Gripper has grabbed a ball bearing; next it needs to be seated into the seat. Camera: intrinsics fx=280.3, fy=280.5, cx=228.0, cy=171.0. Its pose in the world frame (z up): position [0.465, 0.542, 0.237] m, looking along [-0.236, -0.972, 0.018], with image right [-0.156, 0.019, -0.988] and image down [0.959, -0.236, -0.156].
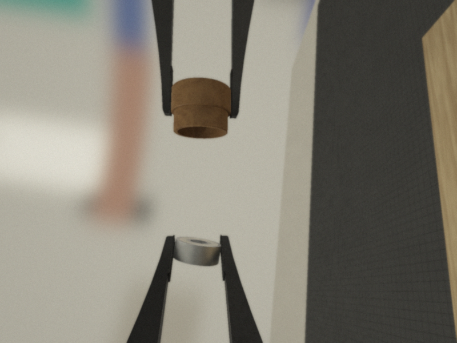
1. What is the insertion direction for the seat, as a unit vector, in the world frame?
[-0.98, 0.13, 0.15]
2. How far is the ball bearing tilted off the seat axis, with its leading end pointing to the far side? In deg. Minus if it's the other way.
-1.6
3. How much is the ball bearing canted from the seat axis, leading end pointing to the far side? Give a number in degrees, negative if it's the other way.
-1.6
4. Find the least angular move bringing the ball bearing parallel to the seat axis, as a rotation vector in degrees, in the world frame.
[1, 9, 1]
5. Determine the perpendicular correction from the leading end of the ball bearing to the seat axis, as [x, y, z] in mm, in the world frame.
[0.3, 2.7, -0.2]
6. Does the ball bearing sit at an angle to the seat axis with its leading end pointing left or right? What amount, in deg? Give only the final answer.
9.0 degrees right
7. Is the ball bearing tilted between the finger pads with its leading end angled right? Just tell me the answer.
yes
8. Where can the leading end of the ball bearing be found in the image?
[198, 241]
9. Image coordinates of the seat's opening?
[200, 132]
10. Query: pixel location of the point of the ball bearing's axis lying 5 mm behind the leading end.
[197, 251]
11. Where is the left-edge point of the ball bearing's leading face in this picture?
[176, 238]
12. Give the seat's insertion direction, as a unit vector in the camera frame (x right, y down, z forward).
[0.01, -0.99, 0.11]
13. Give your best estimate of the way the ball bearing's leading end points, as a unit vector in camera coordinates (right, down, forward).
[0.17, -0.98, 0.10]
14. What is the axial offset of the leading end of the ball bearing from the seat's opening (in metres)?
0.058
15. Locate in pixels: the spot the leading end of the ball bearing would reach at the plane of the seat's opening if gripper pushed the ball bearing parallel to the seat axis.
[200, 134]
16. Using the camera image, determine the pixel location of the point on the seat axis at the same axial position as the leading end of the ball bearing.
[198, 242]
